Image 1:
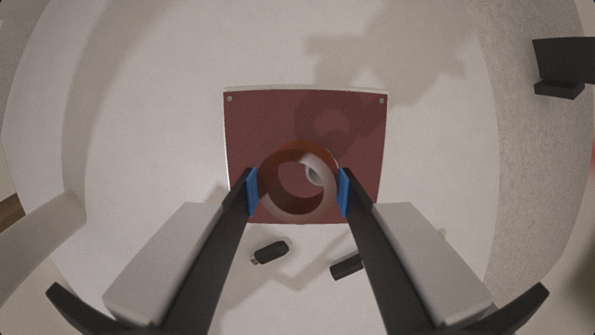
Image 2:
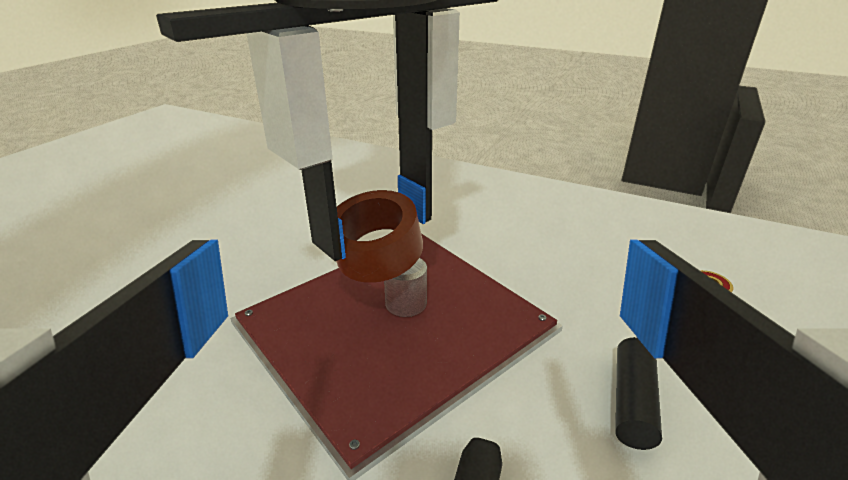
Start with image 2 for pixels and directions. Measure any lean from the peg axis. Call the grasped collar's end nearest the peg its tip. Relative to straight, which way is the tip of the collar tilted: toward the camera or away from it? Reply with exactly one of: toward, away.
away
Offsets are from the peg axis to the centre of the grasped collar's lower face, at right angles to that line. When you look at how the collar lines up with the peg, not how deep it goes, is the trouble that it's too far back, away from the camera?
No
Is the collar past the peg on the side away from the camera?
No
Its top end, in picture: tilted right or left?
left
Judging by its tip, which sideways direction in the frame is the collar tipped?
Right
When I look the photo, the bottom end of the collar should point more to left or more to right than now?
left
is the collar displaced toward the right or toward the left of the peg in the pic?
toward the left
